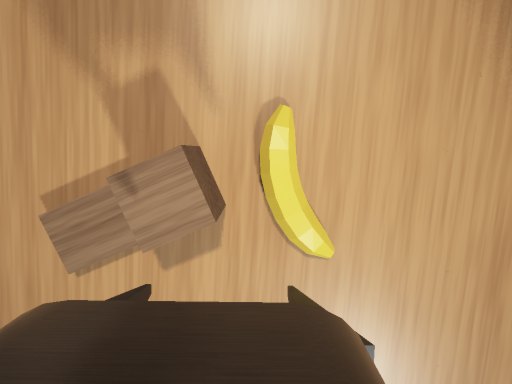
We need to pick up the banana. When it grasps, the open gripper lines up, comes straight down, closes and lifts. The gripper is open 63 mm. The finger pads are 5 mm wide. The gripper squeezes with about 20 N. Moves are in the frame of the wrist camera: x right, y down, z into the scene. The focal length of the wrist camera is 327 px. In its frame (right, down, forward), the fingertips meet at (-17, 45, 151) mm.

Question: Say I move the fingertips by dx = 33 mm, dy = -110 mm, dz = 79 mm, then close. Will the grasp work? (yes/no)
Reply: no

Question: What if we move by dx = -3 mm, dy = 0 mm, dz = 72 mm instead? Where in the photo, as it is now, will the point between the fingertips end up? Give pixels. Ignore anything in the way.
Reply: (226, 258)

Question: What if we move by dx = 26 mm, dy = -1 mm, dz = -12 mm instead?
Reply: (278, 296)

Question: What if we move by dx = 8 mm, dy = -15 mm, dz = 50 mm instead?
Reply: (242, 241)
